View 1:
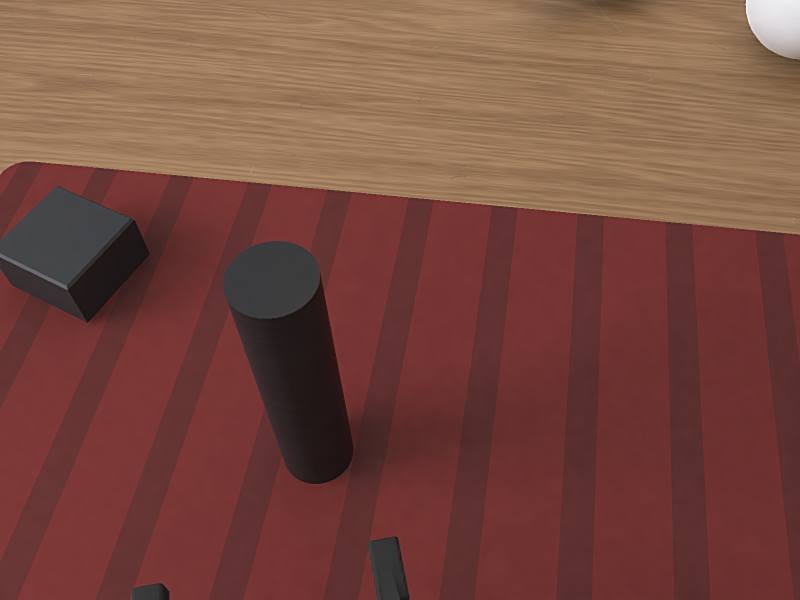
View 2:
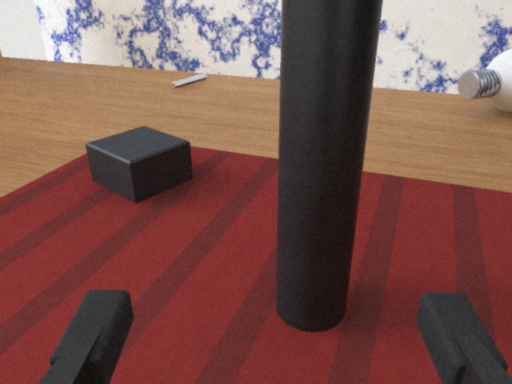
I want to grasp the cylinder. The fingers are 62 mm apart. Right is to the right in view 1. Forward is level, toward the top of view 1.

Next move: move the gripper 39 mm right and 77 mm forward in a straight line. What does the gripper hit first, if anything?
The cylinder
